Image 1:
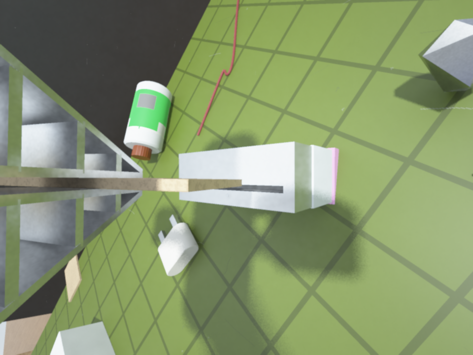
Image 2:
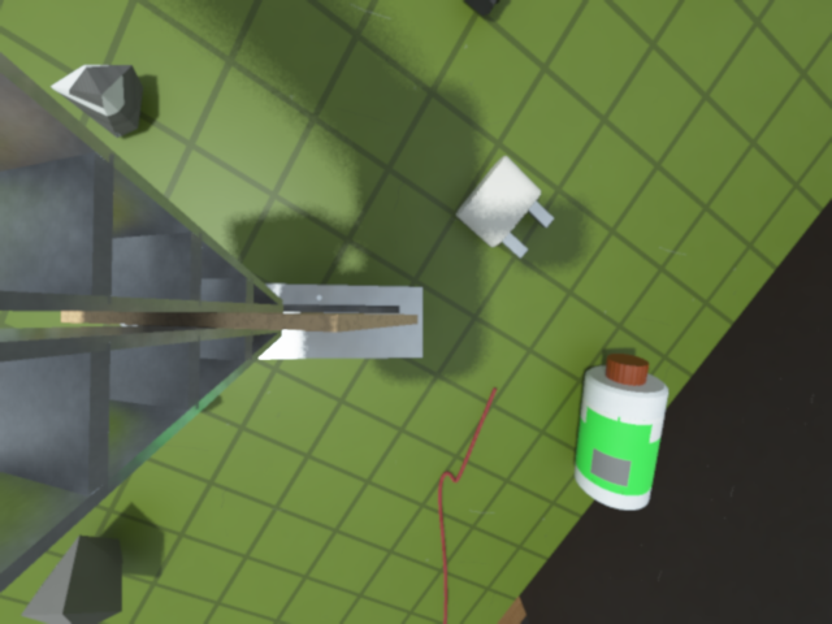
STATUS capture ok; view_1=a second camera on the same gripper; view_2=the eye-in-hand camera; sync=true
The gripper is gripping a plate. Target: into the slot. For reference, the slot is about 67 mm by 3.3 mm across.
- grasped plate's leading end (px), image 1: [170, 181]
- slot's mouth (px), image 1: [227, 187]
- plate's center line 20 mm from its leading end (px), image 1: [138, 181]
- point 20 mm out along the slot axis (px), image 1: [198, 189]
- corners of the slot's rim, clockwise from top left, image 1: [188, 182], [283, 185], [283, 193], [188, 187]
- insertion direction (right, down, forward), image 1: [0.64, -0.02, 0.77]
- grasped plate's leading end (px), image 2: [317, 317]
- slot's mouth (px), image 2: [319, 308]
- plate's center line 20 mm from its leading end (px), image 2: [271, 317]
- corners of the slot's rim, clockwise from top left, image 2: [233, 303], [399, 305], [399, 313], [233, 311]
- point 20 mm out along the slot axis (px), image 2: [308, 306]
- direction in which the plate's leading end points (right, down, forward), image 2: [0.29, 0.01, 0.96]
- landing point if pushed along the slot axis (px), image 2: [332, 318]
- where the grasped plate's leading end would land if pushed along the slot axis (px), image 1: [219, 179]

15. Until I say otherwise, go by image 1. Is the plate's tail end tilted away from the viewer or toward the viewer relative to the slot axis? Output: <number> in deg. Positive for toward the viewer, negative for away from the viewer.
23

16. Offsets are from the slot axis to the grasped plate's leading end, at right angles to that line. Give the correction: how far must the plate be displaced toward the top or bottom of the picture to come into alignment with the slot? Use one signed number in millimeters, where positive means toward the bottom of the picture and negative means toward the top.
+4 mm

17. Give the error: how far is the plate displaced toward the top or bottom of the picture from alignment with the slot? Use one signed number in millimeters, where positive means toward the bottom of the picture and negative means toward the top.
-4 mm

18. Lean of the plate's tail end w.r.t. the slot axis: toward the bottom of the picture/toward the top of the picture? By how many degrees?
0°

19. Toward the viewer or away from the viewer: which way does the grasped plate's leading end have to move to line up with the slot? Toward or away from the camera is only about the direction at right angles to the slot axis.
toward

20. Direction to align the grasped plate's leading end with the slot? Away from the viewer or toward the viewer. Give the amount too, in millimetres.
5 mm toward

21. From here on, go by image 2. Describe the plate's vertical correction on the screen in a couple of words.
Move it up

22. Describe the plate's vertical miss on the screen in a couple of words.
Too far down

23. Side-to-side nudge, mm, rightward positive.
-5 mm

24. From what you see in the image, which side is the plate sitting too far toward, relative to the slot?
The right
